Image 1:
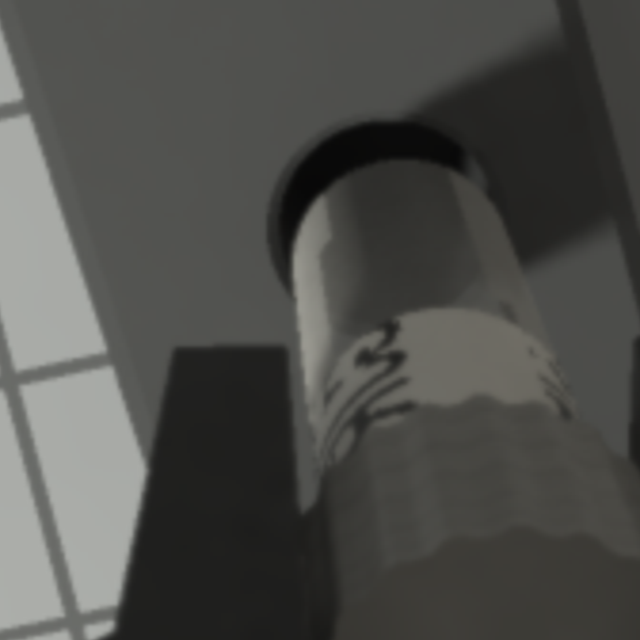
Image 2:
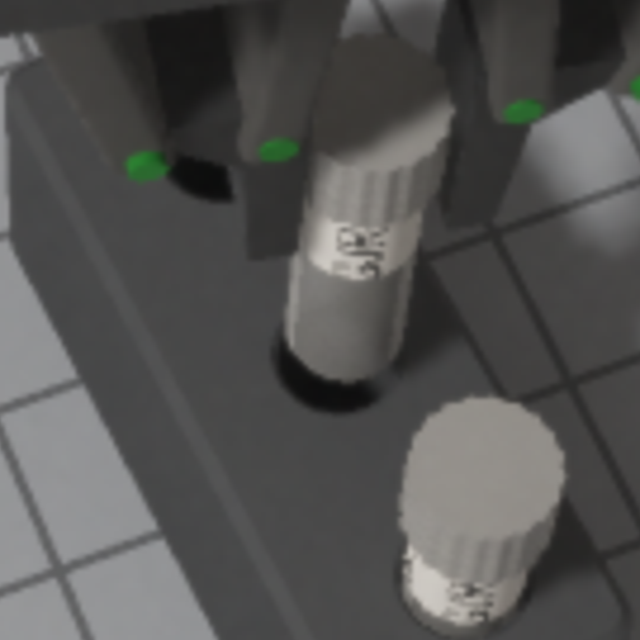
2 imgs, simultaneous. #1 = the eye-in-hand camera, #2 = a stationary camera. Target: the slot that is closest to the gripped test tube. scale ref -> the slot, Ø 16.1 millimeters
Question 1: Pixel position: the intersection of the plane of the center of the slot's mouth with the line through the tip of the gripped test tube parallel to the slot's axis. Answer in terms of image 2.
(341, 354)
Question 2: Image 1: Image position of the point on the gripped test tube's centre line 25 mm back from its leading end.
(436, 403)
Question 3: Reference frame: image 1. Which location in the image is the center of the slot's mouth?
(387, 227)
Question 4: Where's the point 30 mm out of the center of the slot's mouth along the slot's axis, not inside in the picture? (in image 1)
(427, 391)
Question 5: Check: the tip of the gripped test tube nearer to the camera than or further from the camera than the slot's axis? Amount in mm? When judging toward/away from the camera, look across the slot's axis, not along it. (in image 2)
0.1 mm further
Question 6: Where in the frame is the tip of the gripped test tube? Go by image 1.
(400, 258)
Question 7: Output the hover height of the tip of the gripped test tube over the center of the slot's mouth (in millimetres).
6.7
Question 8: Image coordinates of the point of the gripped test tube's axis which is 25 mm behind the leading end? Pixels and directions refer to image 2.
(355, 241)
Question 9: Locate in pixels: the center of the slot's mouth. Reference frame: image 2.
(338, 355)
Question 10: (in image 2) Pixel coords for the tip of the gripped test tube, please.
(344, 331)
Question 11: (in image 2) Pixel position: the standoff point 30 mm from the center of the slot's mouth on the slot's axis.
(351, 247)
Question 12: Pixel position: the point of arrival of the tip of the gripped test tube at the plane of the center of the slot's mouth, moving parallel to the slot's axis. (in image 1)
(392, 227)
